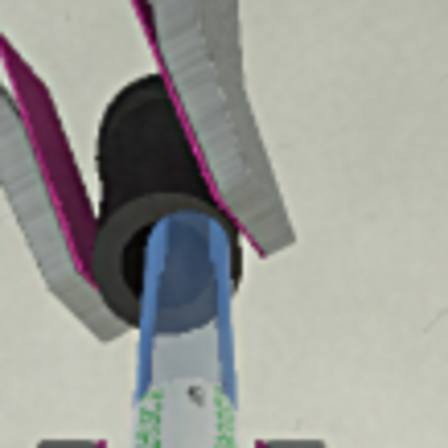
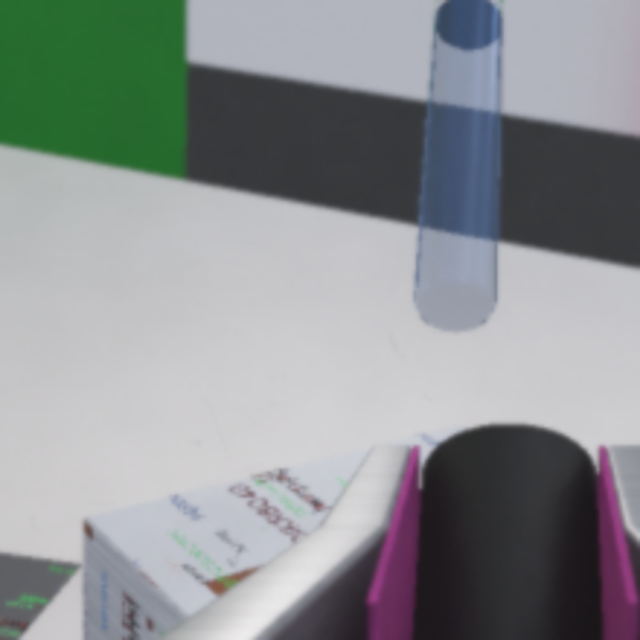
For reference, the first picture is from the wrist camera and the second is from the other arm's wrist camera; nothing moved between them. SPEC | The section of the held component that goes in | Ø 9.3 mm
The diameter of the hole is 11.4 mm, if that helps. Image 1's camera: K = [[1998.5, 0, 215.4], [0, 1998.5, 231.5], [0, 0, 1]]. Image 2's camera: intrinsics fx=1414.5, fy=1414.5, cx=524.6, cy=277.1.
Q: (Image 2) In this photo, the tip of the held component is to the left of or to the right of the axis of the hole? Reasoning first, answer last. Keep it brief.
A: Leading end at (454, 308), hole at (509, 476)
Gap along the axis ≈ 18.4 mm
Pushed straight in, it lands at (448, 442)
Its miss has a component of 61.9 px to the left
Scale that way ≈ 9.71 px/mm
Offset = 61.9 / 9.71 = 6.4 mm
Answer: left
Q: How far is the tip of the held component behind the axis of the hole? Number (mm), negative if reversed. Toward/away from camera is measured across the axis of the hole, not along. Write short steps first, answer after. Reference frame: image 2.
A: Image 2: leading end at (454, 308), hole at (509, 476)
Image 1: leading end at (188, 248), hole at (167, 264)
Let g be the gap along the axis, d the offset away from image 2's camera, and s the offset to the right in image 2
s ≈ -6.4 mm
In image 2 it looks 18.3 mm out along the axis: 0.82 g - 0.58 d - 0.02 s = 18.3
In image 1 it looks -1.8 mm out along the axis: 0.32 g + 0.79 d + 0.51 s = -1.8
Solving: g = 18.2 mm, d = -5.5 mm
Answer: -5.5
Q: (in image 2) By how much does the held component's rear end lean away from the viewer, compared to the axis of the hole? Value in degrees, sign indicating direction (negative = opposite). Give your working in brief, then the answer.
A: Leading end at (454, 308)
50 mm back along its center line: (468, 27)
If it were straight, that would be at (467, 32)
The difference has a component of 4.5 px toward the viewer
At about 6.04 px/mm, that's 4.5 / 6.04 = 0.7 mm
Its rear end leans asin(0.7 / 50) = 1° that way, so its leading end points away from the viewer
Answer: -1
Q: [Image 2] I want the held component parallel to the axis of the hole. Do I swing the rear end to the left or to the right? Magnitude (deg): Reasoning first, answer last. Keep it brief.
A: Leading end at (454, 308)
50 mm back along its center line: (468, 27)
If it were straight, that would be at (467, 32)
The difference has a component of 0.9 px to the right
At about 7.44 px/mm, that's 0.9 / 7.44 = 0.1 mm
Its rear end leans asin(0.1 / 50) = 0° that way
Answer: 0 deg
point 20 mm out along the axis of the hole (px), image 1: (166, 322)
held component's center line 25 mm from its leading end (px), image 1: (186, 325)
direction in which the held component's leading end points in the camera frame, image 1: [-0.01, -0.30, 0.95]
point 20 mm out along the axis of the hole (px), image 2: (510, 331)
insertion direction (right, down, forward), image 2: [0.00, 0.73, -0.69]
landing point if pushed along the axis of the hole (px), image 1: (187, 200)
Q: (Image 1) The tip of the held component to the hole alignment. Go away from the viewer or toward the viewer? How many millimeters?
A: 8.2 mm away
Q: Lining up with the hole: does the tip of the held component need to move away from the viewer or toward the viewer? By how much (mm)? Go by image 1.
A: 8.2 mm away
